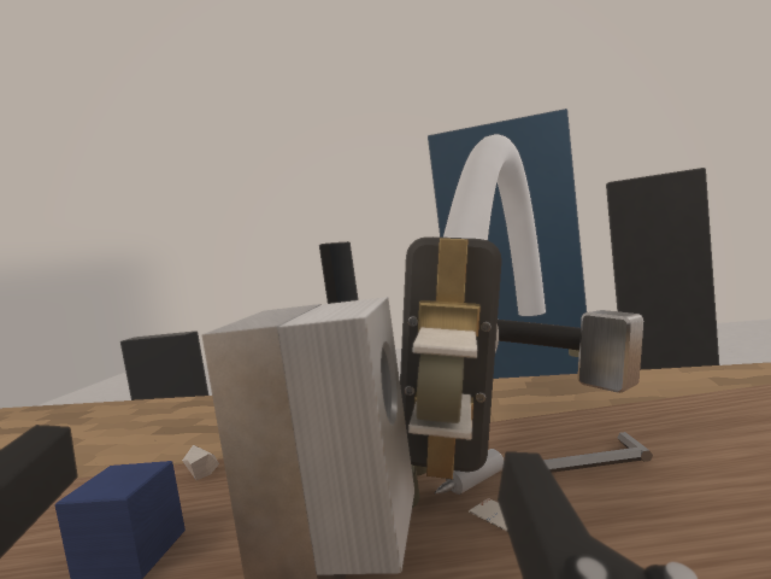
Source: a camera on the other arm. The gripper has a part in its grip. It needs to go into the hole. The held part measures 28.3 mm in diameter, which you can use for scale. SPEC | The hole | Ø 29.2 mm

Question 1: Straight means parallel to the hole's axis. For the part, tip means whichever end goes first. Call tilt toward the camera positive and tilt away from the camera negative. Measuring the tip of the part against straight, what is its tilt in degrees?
+2°
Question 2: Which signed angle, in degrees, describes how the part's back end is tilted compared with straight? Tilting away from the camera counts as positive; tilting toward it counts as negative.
+2°
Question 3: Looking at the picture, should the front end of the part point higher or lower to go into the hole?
lower
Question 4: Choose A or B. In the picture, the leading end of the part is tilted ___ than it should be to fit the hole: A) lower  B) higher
B
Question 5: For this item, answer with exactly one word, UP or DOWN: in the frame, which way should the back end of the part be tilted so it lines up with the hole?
UP
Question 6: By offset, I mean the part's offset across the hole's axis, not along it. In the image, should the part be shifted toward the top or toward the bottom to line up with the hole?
Toward the top
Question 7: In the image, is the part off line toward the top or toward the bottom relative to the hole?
Toward the bottom
